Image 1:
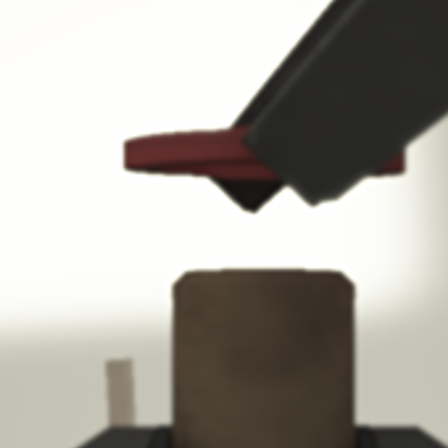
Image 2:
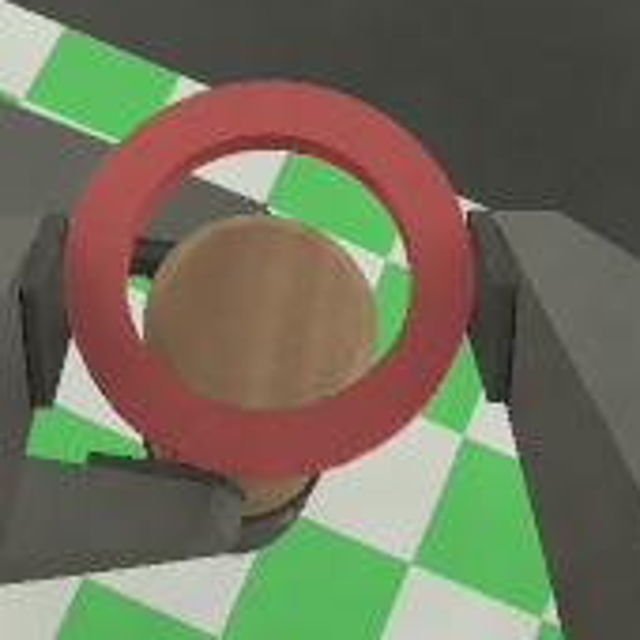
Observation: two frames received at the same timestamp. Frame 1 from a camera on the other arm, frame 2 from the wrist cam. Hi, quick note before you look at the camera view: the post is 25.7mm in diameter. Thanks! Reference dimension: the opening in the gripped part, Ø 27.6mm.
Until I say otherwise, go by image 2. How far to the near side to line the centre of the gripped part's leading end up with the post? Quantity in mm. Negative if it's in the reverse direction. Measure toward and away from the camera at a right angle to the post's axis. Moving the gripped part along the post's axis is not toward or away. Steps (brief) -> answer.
Image 2: leading end at [268, 280], post at [262, 319]
Image 1: leading end at [263, 171], post at [263, 269]
Let g be the gap along the axis, d the offset away from image 2's camera, and s the offset to the right in image 2
s ≈ -0.2 mm
In image 2 it looks 3.9 mm out along the axis: 0.29 g + 0.96 d = 3.9
In image 1 it looks 13.6 mm out along the axis: 1.0 g - 0.04 s = 13.6
Solving: g = 13.6 mm, d = 0.0 mm
So: 0.0
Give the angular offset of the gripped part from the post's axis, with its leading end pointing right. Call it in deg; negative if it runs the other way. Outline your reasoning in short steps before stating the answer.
Leading end at [268, 280]
10 mm back along its center line: [268, 246]
If it were straight, that would be at [275, 246]
The difference has a component of 7.5 px left
At about 11.04 px/mm, that's 7.5 / 11.04 = 0.7 mm
Its tail end leans asin(0.7 / 10) = 4° that way, so its leading end points right
So: 4
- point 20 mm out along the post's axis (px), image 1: [263, 127]
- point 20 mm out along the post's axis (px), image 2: [275, 259]
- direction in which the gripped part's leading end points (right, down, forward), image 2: [-0.02, 0.32, 0.95]
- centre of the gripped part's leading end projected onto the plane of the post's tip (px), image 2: [260, 319]
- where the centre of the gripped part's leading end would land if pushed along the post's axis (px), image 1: [263, 269]
